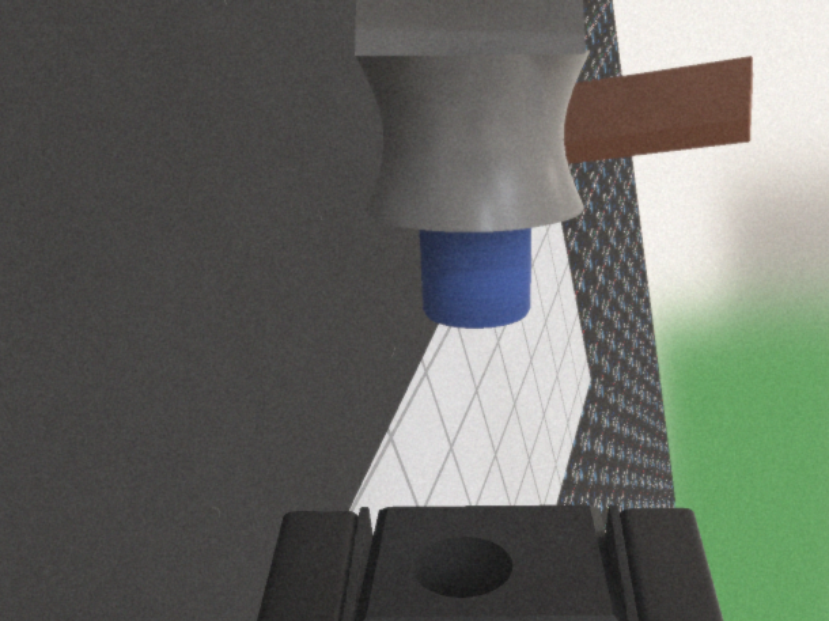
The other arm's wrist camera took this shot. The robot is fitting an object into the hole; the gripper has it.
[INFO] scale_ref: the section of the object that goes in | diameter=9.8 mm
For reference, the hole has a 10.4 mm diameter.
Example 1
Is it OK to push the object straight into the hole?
No. Shift the object 2 mm left and 1 mm towards the camera. Then guide it straight in.
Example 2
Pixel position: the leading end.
(476, 311)
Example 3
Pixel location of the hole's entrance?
(463, 565)
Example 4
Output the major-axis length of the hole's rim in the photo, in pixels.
99
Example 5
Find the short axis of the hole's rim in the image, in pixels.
60
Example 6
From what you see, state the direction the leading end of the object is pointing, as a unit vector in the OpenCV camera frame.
[0.01, 0.91, 0.42]
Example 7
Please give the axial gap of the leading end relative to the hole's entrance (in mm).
28
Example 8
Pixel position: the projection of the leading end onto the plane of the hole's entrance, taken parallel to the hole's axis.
(480, 560)
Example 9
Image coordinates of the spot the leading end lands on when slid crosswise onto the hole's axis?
(456, 314)
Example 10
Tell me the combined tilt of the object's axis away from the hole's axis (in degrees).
0
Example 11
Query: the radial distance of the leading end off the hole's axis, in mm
2
